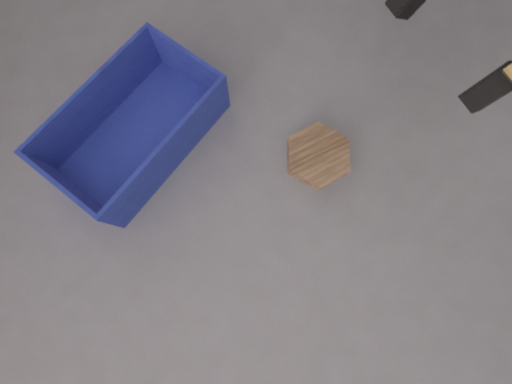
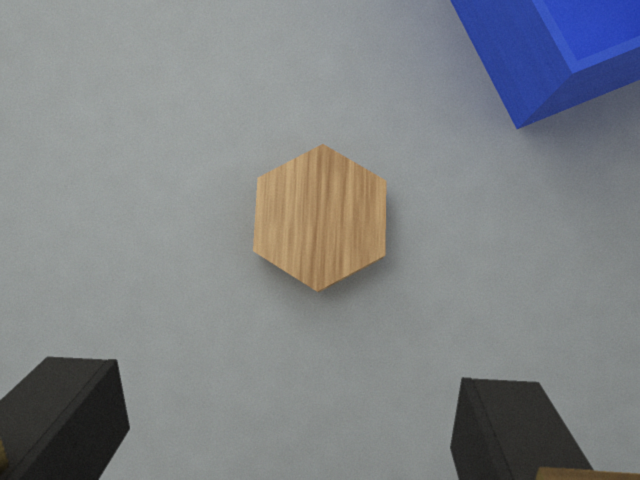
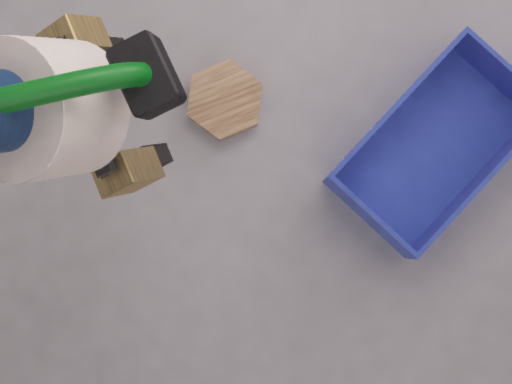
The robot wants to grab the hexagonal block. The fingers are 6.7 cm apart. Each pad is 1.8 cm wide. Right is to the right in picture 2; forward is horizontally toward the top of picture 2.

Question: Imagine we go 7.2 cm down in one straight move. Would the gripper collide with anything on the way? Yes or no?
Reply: No
